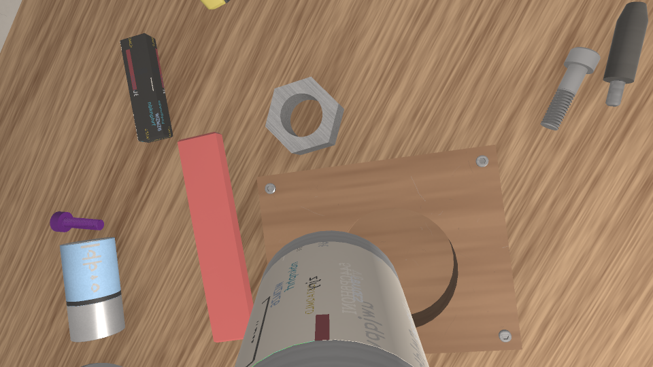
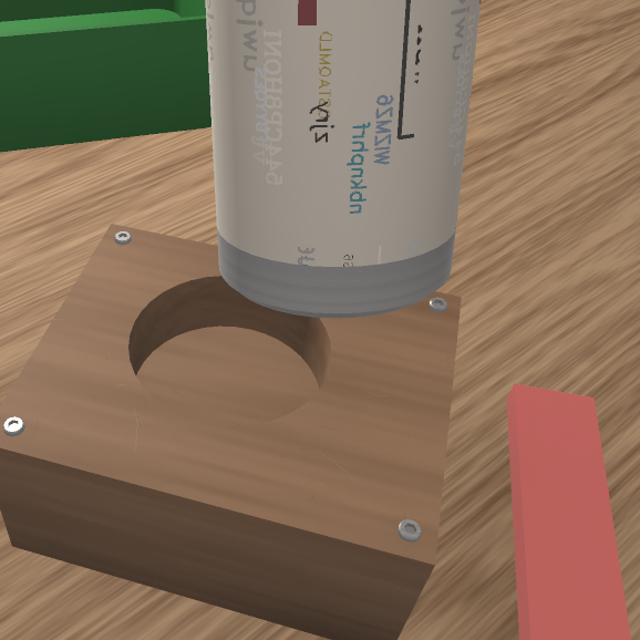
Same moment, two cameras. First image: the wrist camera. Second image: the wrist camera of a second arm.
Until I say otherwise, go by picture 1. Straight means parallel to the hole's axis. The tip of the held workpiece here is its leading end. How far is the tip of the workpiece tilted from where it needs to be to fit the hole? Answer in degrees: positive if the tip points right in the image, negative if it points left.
-11°

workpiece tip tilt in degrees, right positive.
-11

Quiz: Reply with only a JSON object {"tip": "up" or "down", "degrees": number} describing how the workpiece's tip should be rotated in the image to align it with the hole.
{"tip": "down", "degrees": 14}

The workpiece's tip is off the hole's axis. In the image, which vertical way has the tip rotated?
Up

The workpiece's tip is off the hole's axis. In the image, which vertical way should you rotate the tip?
Down

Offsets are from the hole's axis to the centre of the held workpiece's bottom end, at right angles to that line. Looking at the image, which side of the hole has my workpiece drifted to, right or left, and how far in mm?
Left, 20 mm

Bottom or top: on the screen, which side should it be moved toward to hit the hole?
top

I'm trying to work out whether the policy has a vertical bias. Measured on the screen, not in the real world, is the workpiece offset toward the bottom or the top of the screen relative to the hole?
Bottom
